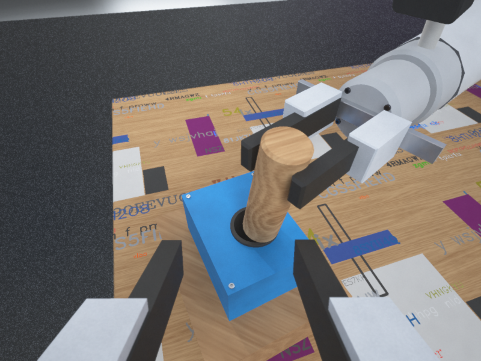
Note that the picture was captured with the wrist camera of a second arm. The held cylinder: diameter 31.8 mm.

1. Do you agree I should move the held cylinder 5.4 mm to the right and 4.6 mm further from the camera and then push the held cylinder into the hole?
No. That move goes the wrong way. Tilt the held cylinder's top 6 degrees to the left and 6 degrees further from the camera, pivoting on its tip. Shift the held cylinder 5.4 mm to the left and 4.6 mm further from the camera. Then slide it straight in.

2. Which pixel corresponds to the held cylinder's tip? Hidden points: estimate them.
(260, 226)

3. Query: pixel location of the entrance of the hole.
(254, 224)

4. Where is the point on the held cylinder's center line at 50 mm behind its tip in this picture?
(271, 193)

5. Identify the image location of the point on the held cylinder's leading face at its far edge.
(261, 213)

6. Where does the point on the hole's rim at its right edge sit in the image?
(275, 226)

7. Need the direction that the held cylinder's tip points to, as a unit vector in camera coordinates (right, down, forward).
[-0.10, 0.60, 0.79]

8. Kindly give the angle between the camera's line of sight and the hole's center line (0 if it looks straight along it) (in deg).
36 degrees

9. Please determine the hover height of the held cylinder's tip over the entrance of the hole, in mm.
3.8 mm

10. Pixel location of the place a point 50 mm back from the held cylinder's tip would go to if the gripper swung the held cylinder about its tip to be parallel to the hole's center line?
(264, 187)

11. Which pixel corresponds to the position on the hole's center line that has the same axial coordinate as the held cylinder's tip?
(254, 221)

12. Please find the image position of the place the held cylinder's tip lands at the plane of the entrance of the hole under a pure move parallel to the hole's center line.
(260, 229)

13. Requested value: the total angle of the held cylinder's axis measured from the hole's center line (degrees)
8 degrees
